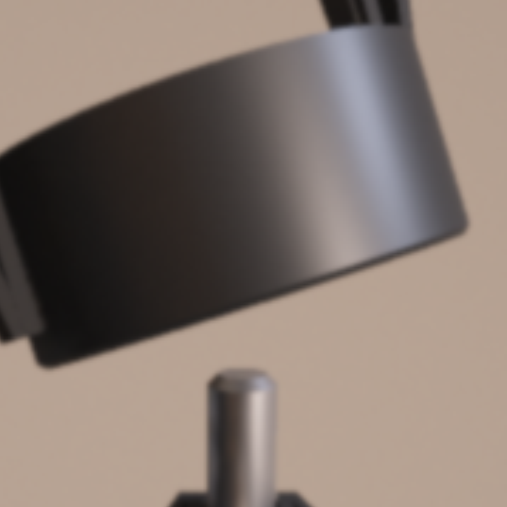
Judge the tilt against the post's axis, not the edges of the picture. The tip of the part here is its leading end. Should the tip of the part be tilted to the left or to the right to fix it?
The tip should be tilted to the left.

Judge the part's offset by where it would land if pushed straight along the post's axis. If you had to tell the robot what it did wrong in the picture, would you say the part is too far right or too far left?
I'd say it's too far right.

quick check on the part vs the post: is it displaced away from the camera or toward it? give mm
toward the camera, 9.6 mm

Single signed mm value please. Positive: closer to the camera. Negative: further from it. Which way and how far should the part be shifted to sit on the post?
-9.6

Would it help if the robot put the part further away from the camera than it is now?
Yes

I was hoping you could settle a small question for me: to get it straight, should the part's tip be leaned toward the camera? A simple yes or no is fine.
No

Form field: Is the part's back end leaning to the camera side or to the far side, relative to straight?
The back end leans 8.5° to the far side.

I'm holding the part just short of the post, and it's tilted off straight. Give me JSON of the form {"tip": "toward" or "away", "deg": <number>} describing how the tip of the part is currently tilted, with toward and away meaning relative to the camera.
{"tip": "toward", "deg": 8.5}
